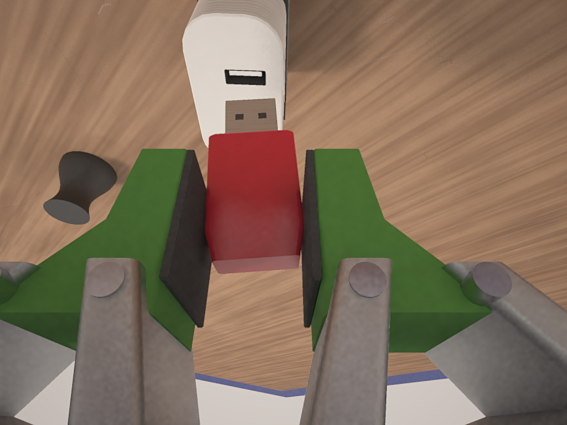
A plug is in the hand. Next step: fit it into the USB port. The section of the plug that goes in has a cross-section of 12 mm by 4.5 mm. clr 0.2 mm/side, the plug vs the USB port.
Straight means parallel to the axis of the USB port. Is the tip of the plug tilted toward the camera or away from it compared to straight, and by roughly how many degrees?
Toward the camera, 7°

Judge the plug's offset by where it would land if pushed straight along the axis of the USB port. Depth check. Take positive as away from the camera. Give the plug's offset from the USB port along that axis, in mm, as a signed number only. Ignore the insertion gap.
-7.1

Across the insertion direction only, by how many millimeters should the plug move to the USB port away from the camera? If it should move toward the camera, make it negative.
+7.1 mm

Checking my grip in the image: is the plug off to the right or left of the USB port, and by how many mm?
Right, 2.7 mm

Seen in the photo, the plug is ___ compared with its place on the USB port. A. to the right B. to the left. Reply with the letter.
A

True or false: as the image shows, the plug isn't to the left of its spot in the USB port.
True

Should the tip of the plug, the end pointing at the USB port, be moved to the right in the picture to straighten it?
Yes

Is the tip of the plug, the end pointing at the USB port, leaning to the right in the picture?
No
